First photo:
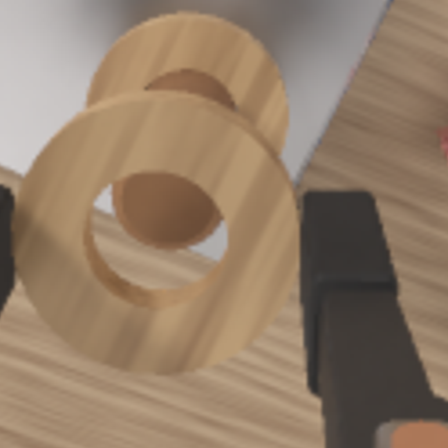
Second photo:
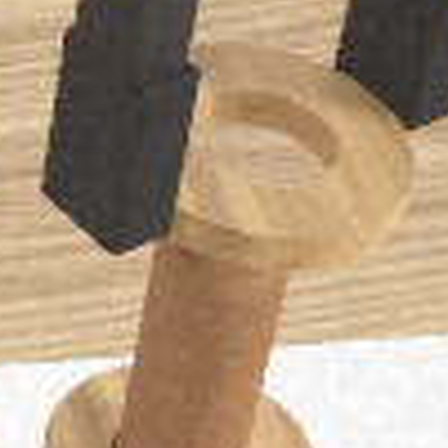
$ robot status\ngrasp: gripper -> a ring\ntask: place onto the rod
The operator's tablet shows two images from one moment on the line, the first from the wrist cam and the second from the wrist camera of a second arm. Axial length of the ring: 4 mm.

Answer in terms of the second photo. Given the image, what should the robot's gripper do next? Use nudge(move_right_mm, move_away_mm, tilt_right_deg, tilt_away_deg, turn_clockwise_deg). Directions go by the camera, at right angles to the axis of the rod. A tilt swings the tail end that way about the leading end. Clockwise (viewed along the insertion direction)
nudge(-1.3, 1.2, -3, 0, 0)

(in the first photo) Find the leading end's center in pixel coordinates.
[160, 224]

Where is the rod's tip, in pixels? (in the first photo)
[168, 200]

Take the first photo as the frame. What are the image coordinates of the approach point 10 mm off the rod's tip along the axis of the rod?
[161, 236]

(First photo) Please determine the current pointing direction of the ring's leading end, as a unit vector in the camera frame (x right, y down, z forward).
[0.03, -0.15, 0.99]

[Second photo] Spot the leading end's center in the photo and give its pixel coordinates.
[254, 171]

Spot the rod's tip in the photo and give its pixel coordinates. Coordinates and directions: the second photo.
[225, 242]

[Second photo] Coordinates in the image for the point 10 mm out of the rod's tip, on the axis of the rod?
[242, 167]

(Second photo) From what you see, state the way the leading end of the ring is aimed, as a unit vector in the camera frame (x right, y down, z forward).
[-0.14, 0.67, 0.72]

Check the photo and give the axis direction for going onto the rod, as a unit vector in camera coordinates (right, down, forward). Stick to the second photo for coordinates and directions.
[-0.10, 0.68, 0.73]

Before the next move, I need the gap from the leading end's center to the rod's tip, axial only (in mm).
10.7 mm

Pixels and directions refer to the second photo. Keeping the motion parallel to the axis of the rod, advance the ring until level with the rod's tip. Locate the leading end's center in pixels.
[236, 252]

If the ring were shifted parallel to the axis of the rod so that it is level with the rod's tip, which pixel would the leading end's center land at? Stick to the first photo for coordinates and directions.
[169, 186]

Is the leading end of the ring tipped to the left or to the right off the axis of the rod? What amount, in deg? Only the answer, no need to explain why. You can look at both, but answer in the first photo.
Right, 2 degrees
